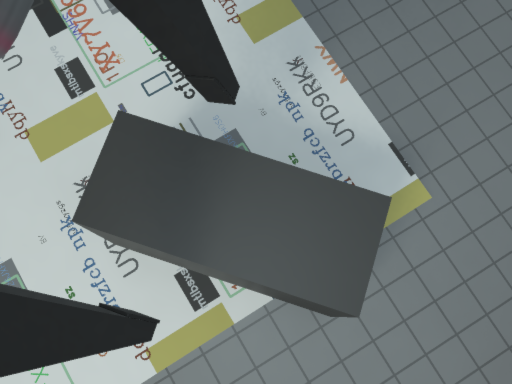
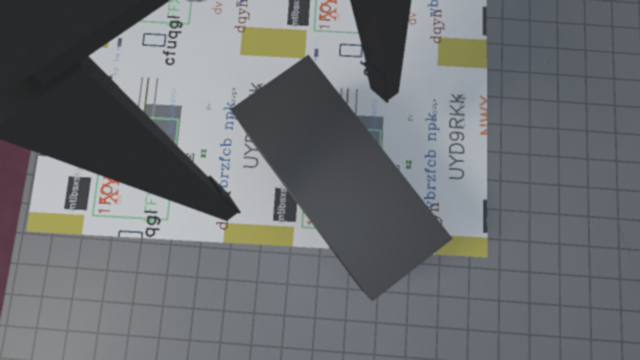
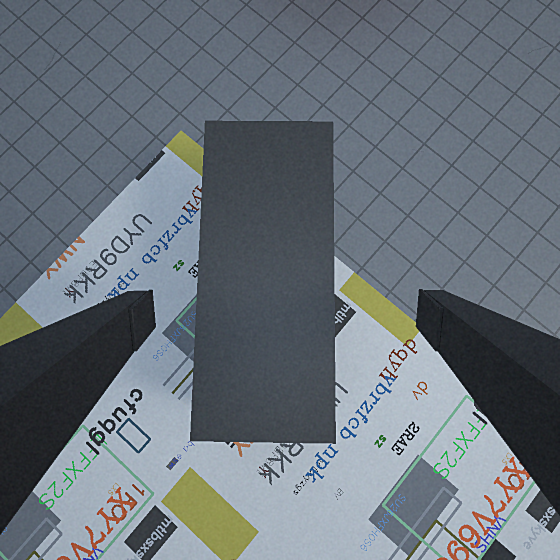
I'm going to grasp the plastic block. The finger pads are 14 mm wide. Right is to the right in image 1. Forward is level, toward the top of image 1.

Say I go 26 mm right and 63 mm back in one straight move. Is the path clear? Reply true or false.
true
